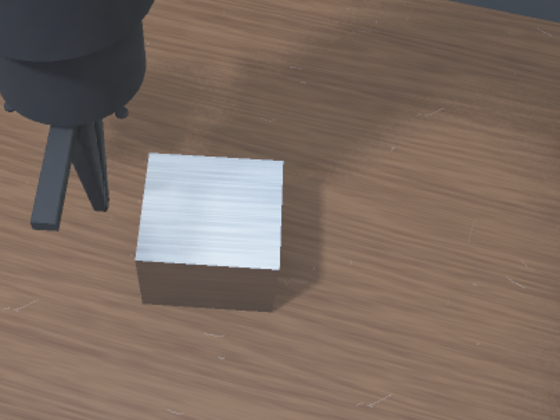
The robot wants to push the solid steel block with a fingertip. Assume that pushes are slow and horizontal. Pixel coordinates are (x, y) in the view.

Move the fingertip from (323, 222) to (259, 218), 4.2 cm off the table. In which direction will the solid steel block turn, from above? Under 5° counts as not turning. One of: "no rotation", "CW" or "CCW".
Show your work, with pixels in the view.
In the view, it goes mostly left.
The center of mass is at (211, 233). Projected to the push's height, it's at (211, 215).
The push's line passes through the center of mass.
Pushing left, through the center of mass, slides it with almost no turn.
Answer: no rotation
